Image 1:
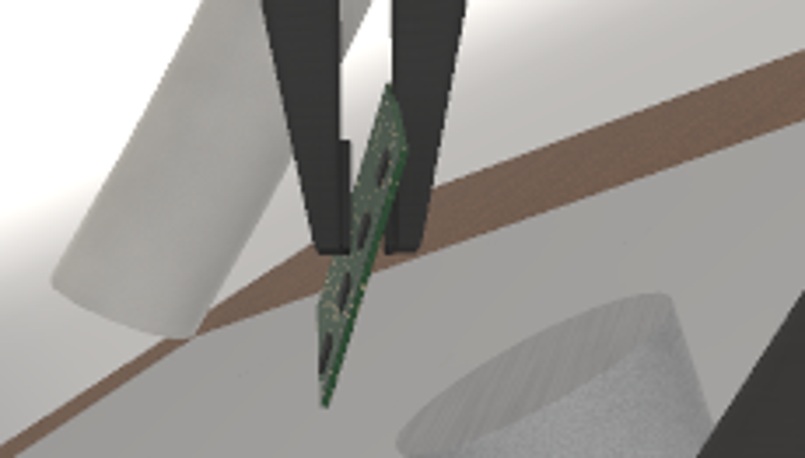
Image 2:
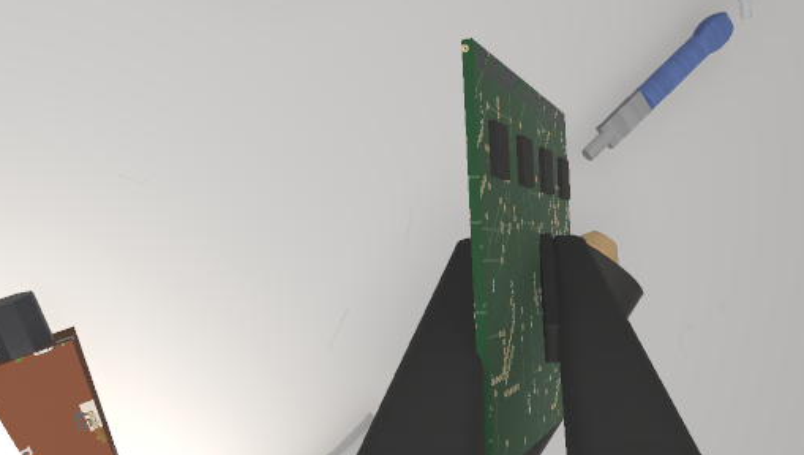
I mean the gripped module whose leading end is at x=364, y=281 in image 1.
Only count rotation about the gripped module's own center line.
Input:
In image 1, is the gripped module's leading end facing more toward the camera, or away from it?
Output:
toward
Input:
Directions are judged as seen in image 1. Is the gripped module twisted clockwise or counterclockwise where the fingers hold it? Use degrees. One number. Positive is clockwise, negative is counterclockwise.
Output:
+15
